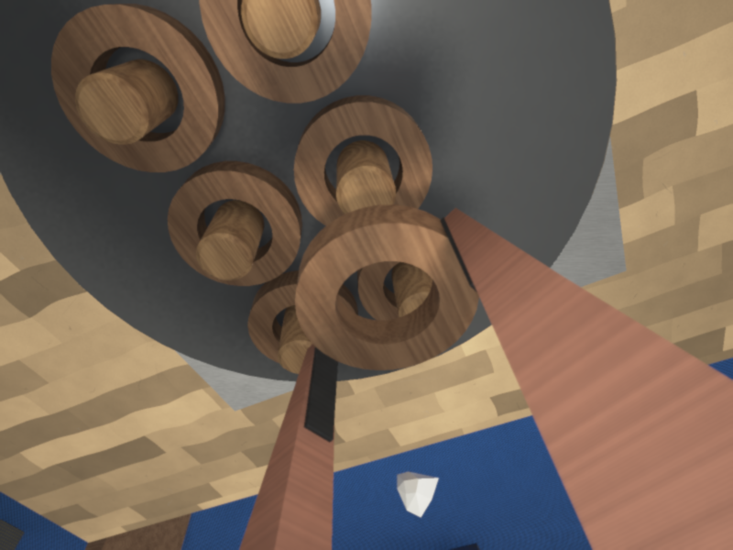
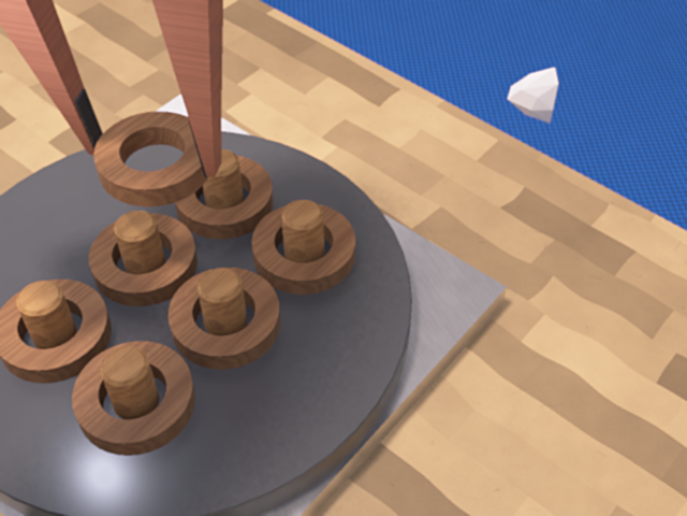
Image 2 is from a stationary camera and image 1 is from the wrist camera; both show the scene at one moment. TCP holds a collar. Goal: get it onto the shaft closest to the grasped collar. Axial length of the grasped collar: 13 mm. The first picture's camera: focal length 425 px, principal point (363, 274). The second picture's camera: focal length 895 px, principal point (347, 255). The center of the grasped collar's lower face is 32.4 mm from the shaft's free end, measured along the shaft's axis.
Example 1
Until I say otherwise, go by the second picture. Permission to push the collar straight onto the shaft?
No. Move the collar 18.6 mm to the left and 7.6 mm nearer to the camera. Then guide it straight on.
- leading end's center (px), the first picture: (384, 282)
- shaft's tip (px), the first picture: (366, 196)
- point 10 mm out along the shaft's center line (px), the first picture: (367, 207)
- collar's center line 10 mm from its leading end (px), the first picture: (386, 299)
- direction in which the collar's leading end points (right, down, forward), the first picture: [-0.05, -0.56, 0.83]
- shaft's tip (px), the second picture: (134, 223)
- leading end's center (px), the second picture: (156, 166)
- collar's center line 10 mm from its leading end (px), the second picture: (153, 153)
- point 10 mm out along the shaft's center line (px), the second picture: (131, 211)
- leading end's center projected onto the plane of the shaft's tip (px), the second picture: (164, 207)
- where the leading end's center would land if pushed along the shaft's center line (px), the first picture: (377, 239)
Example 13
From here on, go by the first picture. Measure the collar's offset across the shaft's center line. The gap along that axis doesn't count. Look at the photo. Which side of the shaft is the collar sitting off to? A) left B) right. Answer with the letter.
B
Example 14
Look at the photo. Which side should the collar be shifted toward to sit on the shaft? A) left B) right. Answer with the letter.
A
